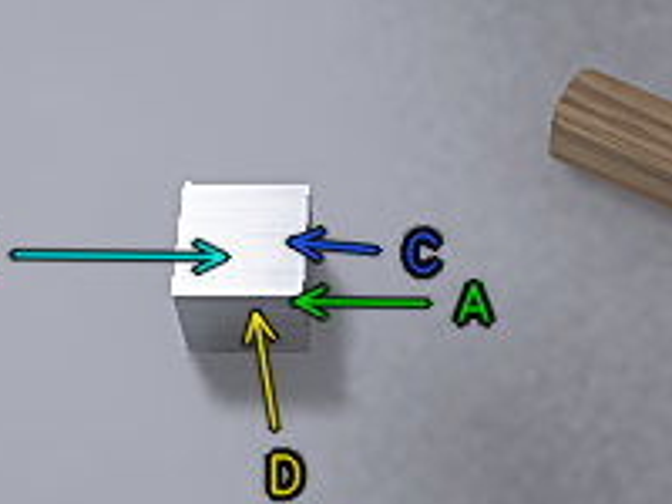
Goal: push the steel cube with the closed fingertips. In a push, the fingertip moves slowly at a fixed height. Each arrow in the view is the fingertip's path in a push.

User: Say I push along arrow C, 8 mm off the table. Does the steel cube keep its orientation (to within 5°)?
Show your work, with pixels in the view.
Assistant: The push goes from (376, 250) to (292, 242).
In the view, it goes mostly left.
The center of mass is at (247, 269). Projected to the push's height, it's at (250, 284).
The push's line passes above the center of mass.
Pushing left, above the center of mass, turns it counterclockwise.
Answer: No.
